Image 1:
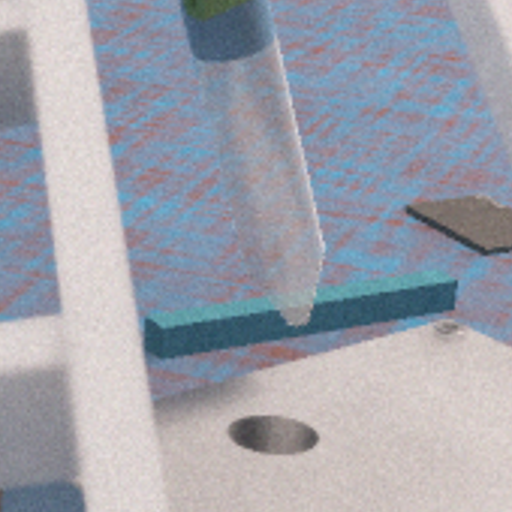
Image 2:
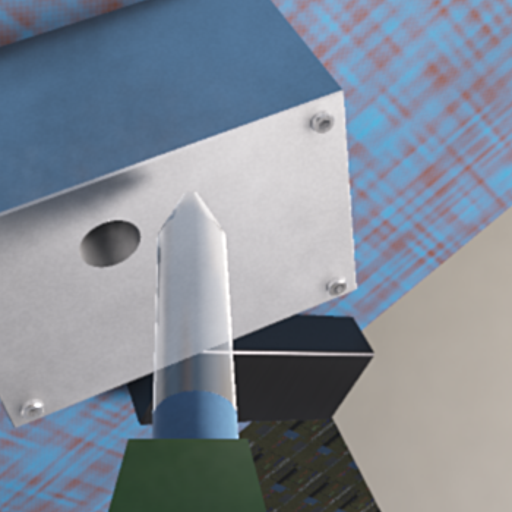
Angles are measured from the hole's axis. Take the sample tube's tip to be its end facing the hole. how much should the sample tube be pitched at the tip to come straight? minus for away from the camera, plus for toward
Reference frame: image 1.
+9°
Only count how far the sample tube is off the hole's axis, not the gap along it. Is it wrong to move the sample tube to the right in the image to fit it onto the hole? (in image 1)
Yes
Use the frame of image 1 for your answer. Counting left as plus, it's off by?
-2.3 mm
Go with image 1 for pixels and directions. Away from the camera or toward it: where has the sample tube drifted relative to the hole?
Away from it
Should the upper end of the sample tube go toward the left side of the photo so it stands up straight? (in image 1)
No
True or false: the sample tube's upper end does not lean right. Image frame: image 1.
true
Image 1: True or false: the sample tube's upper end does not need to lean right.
false
